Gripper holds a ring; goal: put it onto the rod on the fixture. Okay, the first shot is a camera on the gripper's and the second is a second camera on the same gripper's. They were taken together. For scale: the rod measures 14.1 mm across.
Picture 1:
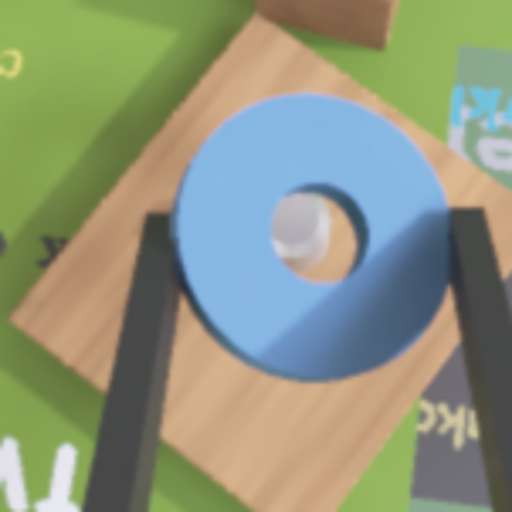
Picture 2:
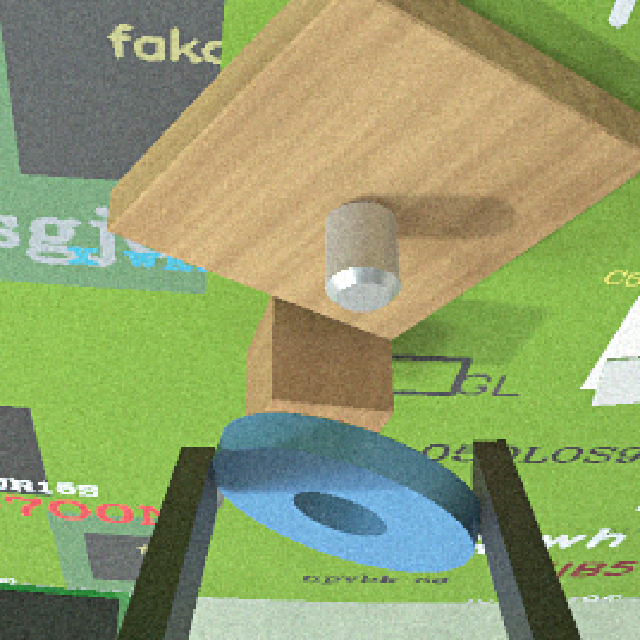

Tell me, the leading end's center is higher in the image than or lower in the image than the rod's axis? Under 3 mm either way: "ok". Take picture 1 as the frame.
Lower
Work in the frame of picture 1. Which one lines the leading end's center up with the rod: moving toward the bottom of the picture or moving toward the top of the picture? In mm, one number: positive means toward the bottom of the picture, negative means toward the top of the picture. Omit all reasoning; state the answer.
-13.6
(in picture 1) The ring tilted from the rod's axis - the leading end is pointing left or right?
Left
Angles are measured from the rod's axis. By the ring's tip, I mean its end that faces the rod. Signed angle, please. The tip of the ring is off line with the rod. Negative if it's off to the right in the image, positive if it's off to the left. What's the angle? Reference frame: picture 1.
19°
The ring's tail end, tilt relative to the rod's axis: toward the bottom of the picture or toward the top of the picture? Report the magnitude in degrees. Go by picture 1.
1 degree up
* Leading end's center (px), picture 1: (308, 241)
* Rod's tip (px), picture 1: (291, 218)
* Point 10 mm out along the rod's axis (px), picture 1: (290, 205)
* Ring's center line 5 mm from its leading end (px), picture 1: (319, 234)
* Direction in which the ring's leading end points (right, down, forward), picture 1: [-0.32, 0.23, 0.92]
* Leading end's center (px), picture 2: (351, 481)
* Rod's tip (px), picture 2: (363, 297)
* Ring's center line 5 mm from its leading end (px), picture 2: (341, 509)
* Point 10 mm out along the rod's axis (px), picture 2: (365, 344)
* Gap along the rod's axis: 42.7 mm
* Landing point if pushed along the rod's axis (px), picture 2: (345, 256)
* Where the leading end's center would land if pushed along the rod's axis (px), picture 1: (310, 291)
